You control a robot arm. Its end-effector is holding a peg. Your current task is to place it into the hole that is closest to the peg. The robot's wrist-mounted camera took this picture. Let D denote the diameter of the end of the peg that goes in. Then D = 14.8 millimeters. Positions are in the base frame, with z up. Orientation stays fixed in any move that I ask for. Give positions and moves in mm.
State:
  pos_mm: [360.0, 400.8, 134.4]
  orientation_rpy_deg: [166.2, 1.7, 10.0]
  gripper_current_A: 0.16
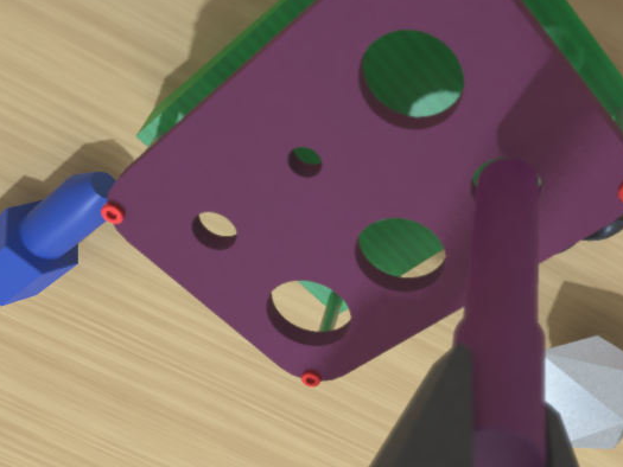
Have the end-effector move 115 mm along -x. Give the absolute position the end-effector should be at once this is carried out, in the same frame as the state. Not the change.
[245.0, 400.8, 134.4]
